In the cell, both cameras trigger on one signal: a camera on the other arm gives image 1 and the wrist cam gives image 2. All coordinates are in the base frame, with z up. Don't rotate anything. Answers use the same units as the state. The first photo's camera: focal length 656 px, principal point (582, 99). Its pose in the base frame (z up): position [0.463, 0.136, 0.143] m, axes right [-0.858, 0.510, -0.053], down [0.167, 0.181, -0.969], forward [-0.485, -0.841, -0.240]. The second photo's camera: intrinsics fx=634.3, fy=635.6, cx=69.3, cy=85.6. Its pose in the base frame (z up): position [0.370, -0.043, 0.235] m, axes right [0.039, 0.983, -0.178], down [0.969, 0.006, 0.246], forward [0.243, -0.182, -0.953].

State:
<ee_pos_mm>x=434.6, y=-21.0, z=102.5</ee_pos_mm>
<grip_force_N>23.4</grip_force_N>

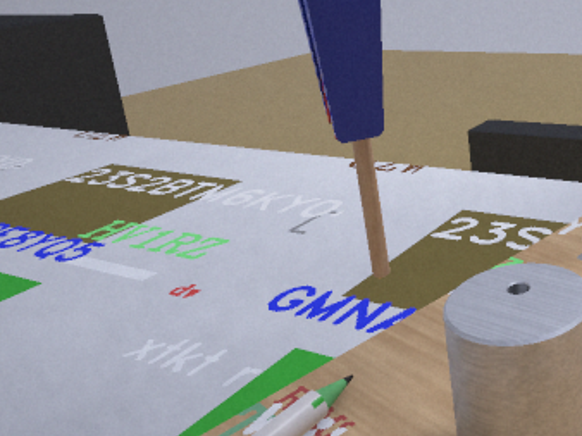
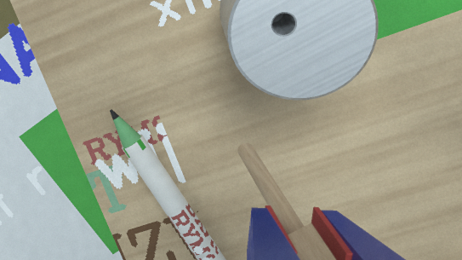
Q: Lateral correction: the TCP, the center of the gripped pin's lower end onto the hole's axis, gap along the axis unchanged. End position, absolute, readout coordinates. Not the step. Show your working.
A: Now at x=434.6, y=-21.0, z=102.5
Move by x=-33.6, y=10.5, z=0.0
x: 434.6 - 33.6 = 401.0
y: -21.0 + 10.5 = -10.5
z: 102.5 + 0.0 = 102.5
So: x=401.0, y=-10.5, z=102.5
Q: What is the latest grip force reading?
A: 23.4 N
